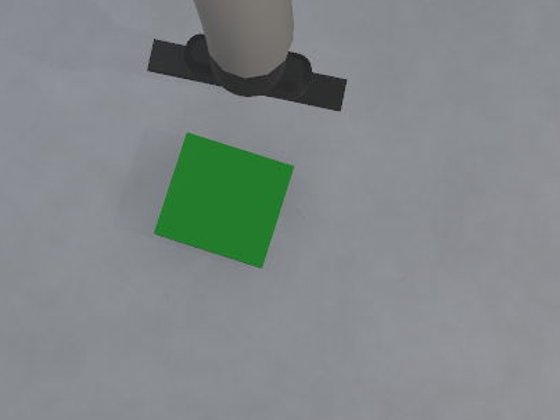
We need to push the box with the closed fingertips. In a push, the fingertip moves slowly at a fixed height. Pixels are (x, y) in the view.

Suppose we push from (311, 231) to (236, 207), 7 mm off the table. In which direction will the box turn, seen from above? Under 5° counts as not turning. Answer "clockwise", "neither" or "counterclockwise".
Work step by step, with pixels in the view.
In the view, it goes mostly left.
The center of mass is at (224, 201).
The push's line passes through the center of mass.
Pushing left, through the center of mass, slides it with almost no turn.
Answer: neither
